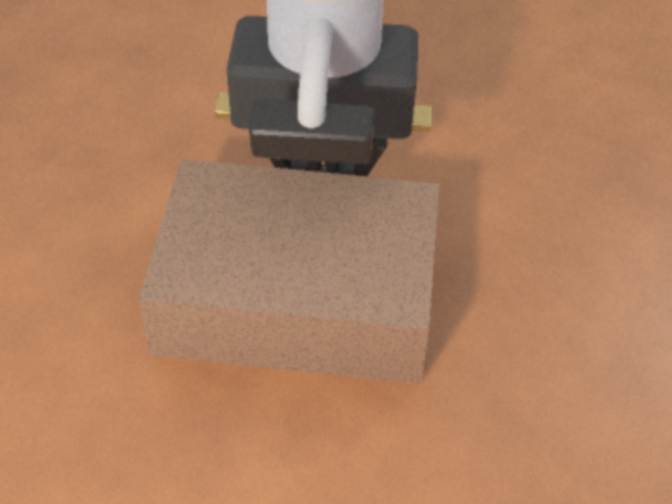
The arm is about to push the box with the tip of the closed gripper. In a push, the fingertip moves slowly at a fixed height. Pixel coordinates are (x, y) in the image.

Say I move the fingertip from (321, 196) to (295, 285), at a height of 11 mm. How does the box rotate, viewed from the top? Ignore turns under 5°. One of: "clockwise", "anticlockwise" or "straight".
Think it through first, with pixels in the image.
In the image, it goes mostly down.
The center of mass is at (297, 268). Projected to the push's height, it's at (297, 284).
The push's line passes through the center of mass.
Pushing down, through the center of mass, slides it with almost no turn.
Answer: straight
